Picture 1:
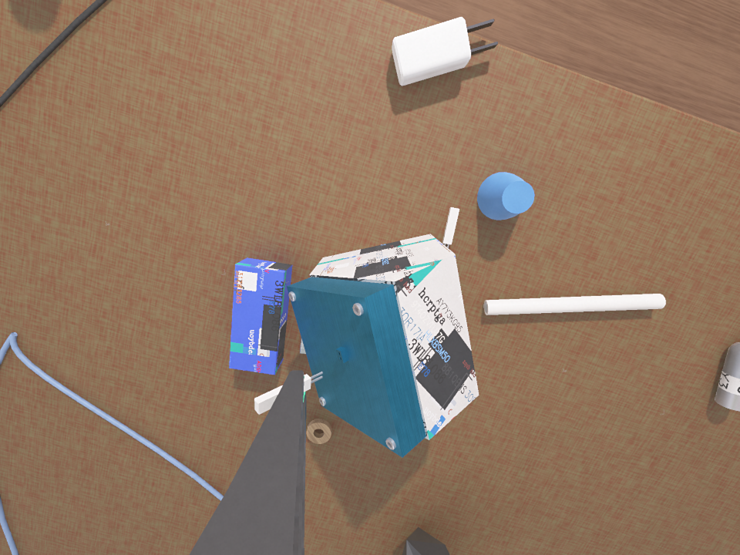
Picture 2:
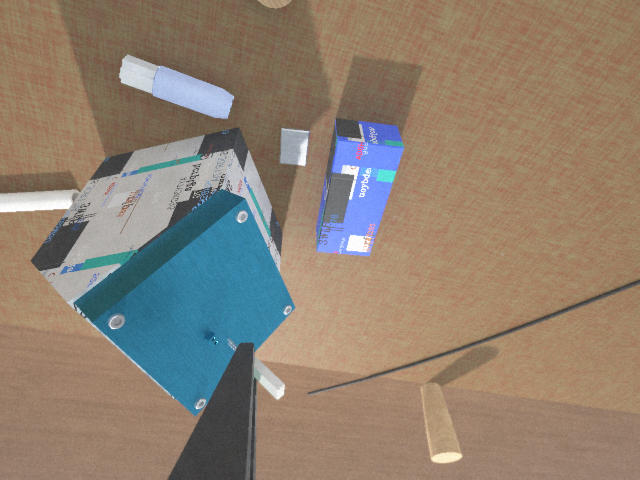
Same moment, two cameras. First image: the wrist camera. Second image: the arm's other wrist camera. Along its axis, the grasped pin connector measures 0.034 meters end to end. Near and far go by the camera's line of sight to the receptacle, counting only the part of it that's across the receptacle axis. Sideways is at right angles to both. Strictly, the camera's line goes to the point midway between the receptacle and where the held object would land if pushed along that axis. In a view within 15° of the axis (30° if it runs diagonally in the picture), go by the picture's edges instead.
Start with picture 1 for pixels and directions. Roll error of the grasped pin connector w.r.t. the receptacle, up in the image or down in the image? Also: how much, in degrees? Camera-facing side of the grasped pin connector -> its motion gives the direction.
Unclear from this view: probably between 0° and 34° down. I'd look again from closer, or from another side.
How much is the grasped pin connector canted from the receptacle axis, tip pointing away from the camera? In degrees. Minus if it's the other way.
6
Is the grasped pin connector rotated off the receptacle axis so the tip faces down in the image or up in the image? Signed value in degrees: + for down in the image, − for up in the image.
4
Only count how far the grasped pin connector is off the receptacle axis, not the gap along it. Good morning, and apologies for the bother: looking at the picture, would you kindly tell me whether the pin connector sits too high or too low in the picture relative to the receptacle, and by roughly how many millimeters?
Too low, by 3.5 mm
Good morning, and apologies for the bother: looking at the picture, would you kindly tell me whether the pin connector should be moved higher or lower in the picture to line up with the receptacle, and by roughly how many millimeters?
Higher, by 3.5 mm
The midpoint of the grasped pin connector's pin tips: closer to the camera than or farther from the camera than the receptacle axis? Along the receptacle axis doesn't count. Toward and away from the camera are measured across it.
Farther
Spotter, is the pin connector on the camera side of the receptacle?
No
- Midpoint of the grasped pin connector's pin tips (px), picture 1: (322, 374)
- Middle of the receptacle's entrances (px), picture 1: (339, 356)
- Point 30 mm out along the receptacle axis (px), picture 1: (284, 387)
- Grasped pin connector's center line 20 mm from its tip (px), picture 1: (285, 392)
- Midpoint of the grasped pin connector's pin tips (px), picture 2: (228, 341)
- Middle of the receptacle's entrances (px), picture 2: (214, 341)
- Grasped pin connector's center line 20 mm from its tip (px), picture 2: (258, 370)
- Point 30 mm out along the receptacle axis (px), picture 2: (258, 376)
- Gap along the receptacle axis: 10.3 mm
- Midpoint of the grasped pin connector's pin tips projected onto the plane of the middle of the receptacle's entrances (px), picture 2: (214, 330)
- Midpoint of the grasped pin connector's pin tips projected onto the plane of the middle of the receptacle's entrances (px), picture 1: (339, 364)
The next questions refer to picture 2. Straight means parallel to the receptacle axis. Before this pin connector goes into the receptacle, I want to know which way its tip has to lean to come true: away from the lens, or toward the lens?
Away from the lens
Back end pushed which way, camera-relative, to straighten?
Toward the camera.
